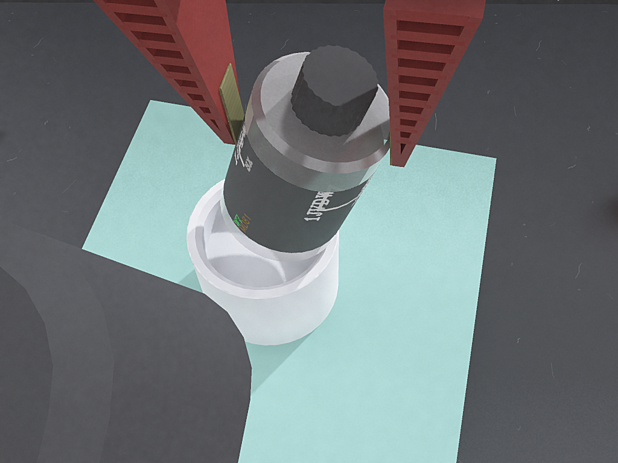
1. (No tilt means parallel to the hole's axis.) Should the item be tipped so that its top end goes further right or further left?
left

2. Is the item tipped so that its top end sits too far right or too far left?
right

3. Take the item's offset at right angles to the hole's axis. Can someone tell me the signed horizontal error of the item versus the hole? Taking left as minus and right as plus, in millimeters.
+7 mm

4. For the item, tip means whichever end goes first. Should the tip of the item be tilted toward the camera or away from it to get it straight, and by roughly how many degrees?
Toward the camera, 4°

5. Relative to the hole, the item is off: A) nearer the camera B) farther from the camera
B
